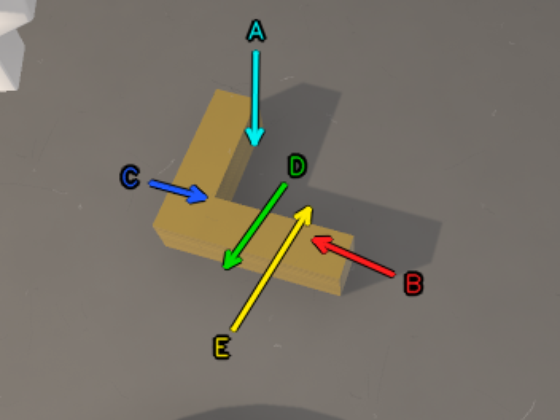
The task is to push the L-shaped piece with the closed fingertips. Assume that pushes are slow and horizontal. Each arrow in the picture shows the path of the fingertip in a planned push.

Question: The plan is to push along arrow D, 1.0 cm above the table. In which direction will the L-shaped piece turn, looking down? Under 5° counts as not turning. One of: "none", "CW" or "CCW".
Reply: CW
